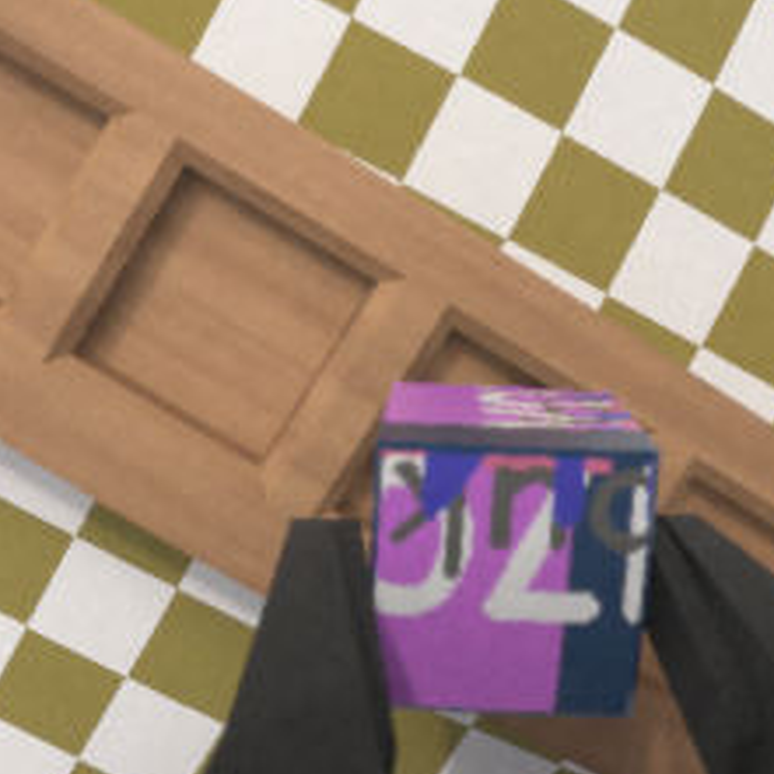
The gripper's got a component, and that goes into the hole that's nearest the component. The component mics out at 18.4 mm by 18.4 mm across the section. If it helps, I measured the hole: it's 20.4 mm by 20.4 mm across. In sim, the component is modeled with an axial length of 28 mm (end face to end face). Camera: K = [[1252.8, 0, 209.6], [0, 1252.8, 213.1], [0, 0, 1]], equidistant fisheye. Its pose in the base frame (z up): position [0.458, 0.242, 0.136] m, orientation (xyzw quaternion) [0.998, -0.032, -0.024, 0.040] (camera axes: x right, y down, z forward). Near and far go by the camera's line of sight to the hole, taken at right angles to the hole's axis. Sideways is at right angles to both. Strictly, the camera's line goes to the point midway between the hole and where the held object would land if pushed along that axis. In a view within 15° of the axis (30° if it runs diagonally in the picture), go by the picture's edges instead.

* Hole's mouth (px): (486, 480)
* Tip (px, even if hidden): (495, 491)
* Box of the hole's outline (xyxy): [333, 330, 635, 619]
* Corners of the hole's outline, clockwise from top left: (455, 330), (635, 441), (513, 619), (333, 517)
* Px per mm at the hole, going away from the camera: 10.1
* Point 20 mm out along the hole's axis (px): (529, 554)
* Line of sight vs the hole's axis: 20°
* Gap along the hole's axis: 7.2 mm
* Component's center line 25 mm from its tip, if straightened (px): (559, 601)
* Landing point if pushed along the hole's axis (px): (481, 468)

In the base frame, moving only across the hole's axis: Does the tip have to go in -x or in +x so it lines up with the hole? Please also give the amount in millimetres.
+x, 0.4 mm

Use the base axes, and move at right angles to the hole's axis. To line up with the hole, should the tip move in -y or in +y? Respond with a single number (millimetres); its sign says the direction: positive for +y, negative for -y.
-1.2

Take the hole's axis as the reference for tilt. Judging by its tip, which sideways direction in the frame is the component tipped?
Right

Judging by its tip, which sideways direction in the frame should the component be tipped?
Left

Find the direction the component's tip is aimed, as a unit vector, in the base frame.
[0.14, -0.08, -0.99]

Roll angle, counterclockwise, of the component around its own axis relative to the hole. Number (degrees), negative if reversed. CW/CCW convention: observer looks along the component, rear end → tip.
+30

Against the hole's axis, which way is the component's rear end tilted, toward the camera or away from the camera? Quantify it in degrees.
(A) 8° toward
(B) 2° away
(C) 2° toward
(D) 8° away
A

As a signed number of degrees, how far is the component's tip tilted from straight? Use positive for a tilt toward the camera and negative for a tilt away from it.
-8°

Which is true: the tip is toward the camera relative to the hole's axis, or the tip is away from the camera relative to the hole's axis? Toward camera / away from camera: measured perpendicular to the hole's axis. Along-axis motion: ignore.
Toward
